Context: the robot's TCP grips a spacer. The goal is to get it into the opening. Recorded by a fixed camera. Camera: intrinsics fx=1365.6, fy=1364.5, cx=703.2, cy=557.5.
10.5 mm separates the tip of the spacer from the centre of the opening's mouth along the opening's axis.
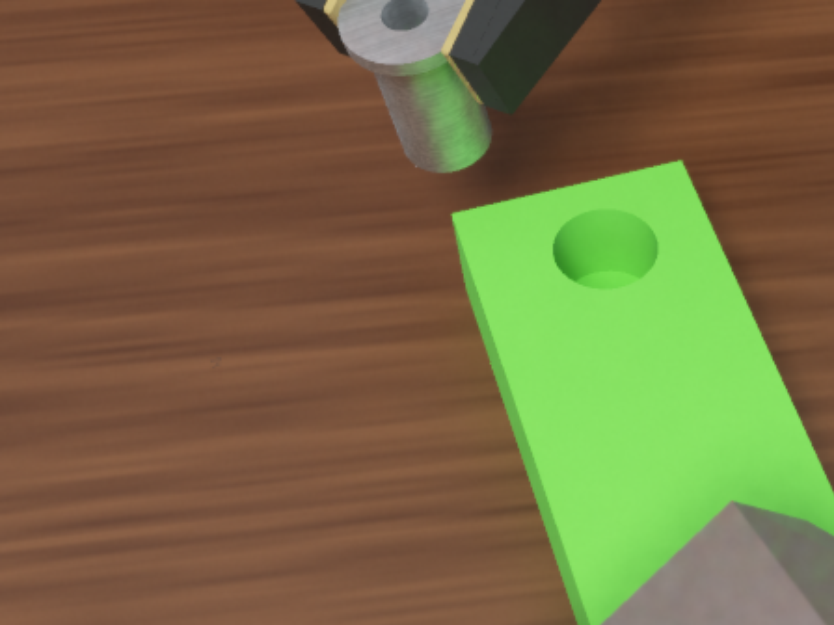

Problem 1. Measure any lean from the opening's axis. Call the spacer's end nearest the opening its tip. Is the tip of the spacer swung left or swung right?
It's swung right.
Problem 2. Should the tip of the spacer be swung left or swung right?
It should be swung left.
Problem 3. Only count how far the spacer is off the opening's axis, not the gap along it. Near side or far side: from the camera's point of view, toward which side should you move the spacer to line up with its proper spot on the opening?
Near side
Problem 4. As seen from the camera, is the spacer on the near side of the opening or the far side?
far
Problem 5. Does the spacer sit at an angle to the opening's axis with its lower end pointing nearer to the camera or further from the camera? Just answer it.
further
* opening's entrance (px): (605, 248)
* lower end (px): (447, 137)
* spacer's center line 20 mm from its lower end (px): (410, 29)
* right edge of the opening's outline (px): (657, 243)
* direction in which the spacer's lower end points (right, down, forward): [0.07, 0.42, 0.91]
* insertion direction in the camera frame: [-0.02, 0.49, 0.87]
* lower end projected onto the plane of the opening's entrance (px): (457, 190)
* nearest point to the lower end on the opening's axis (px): (602, 196)
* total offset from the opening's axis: 25.1 mm
